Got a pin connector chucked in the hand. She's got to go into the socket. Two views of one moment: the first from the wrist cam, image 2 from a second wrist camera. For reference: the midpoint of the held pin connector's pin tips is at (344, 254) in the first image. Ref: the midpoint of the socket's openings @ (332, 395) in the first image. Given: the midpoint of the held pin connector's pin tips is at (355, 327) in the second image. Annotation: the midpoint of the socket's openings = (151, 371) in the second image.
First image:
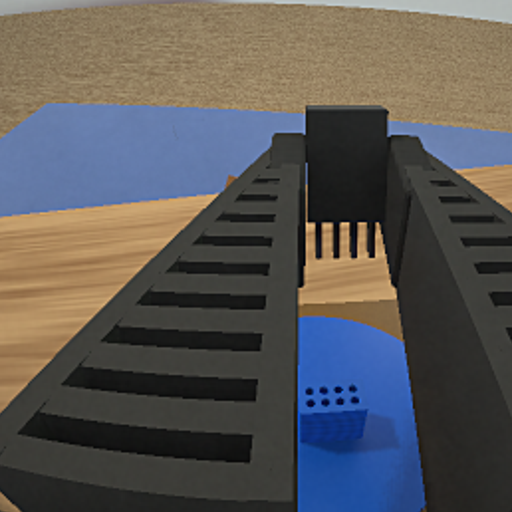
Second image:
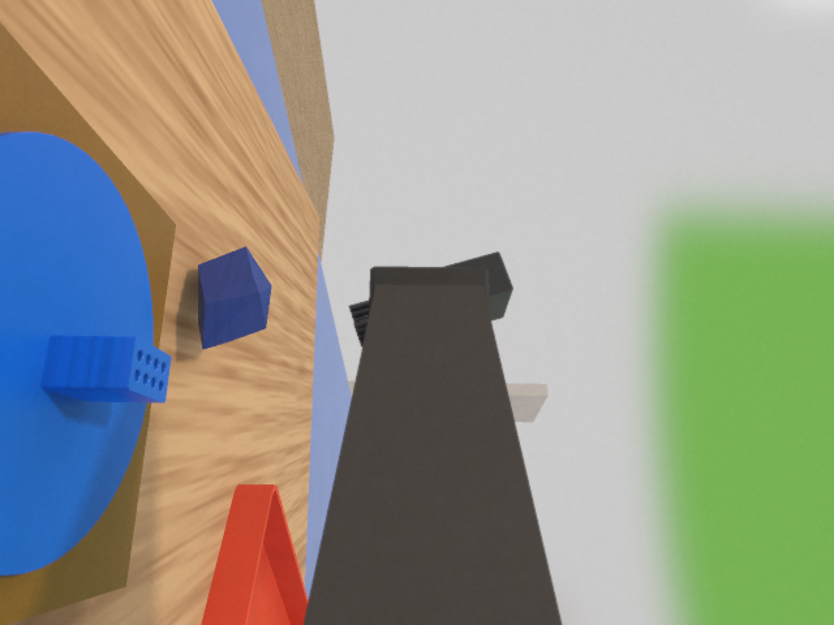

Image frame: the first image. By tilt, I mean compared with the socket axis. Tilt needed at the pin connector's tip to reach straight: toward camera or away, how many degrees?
Away, 17°

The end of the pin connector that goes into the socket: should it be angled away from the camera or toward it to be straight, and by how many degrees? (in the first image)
Away from the camera, 17°

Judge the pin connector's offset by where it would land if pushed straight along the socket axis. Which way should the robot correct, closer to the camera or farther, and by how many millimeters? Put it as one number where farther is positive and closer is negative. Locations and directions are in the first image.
-10 mm

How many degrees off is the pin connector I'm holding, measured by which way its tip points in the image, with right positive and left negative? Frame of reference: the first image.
3°

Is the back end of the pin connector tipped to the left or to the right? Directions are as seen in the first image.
left
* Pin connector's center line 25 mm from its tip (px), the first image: (345, 131)
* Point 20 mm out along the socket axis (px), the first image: (336, 343)
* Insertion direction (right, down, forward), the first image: [-0.02, 0.84, 0.54]
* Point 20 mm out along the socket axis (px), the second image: (261, 373)
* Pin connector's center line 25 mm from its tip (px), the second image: (479, 292)
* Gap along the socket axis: 37 mm
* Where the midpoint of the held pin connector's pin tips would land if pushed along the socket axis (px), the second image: (162, 324)
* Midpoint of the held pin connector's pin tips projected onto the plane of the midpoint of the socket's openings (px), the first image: (335, 364)

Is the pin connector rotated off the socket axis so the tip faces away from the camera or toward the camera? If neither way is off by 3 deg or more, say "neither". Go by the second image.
Toward

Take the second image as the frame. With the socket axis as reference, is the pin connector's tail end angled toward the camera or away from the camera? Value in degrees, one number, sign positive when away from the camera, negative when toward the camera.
4
